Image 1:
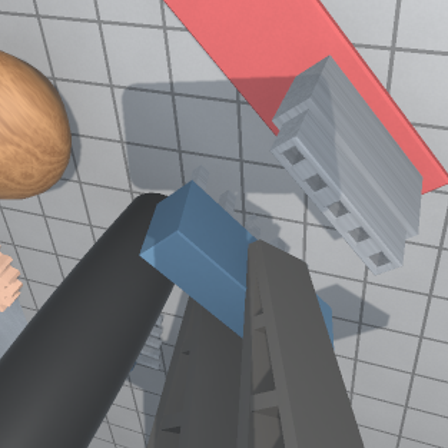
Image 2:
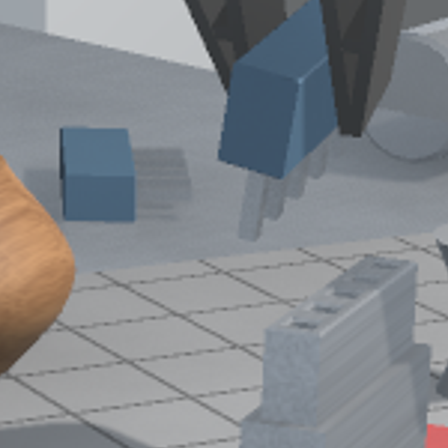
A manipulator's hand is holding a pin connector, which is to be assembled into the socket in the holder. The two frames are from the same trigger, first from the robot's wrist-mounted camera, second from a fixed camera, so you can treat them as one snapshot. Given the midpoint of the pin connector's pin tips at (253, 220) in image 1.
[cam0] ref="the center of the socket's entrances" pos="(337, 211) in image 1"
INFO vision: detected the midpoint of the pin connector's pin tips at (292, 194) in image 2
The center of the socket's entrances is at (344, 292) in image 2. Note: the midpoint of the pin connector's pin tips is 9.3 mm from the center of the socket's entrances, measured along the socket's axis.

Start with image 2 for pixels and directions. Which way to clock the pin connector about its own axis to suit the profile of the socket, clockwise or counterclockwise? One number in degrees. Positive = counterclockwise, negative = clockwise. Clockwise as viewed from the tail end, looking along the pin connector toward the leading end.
0

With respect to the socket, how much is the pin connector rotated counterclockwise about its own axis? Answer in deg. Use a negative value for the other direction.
0

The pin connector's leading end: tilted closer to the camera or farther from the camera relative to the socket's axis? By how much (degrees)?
farther, 11 degrees

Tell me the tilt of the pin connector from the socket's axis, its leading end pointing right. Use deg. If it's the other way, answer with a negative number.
-7

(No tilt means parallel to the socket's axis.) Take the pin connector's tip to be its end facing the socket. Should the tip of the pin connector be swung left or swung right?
It should be swung right.

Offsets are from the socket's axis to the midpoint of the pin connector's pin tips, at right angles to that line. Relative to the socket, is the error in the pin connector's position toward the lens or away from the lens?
Away from the lens

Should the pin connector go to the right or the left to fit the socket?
It should go to the right.

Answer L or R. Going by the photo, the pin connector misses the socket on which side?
L
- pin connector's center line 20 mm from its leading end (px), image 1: (245, 293)
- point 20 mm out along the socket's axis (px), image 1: (319, 277)
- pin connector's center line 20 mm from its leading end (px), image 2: (317, 56)
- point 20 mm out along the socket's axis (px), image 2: (351, 142)
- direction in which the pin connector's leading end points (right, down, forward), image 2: [-0.13, 0.85, 0.51]
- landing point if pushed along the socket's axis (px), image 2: (289, 261)
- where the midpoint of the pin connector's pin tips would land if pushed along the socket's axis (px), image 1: (265, 193)
